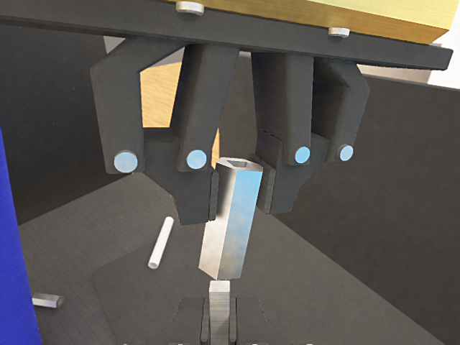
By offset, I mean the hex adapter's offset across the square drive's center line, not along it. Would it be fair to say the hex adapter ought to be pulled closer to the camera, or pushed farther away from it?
pushed
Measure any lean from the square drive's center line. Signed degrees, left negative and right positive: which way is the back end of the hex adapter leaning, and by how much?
+10°
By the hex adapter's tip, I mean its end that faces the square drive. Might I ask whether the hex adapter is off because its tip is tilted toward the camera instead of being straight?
No
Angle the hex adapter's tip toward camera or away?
toward
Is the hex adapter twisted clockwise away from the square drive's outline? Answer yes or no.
No
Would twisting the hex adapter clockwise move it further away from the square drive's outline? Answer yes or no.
No
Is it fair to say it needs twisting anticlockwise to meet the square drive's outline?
No
